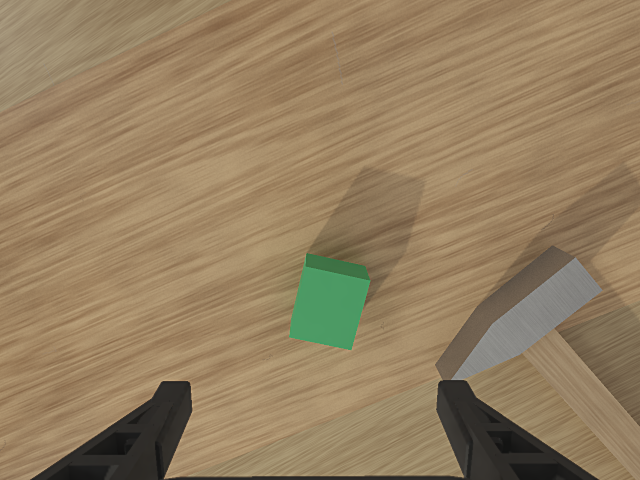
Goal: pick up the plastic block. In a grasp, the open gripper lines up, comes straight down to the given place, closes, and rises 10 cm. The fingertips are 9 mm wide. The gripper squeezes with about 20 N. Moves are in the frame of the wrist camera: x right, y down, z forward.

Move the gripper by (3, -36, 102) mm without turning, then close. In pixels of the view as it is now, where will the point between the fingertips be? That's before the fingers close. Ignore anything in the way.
(321, 264)

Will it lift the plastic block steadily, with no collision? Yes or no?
Yes

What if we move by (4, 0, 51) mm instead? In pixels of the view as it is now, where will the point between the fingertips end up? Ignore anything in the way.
(324, 356)

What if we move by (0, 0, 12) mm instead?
(315, 385)
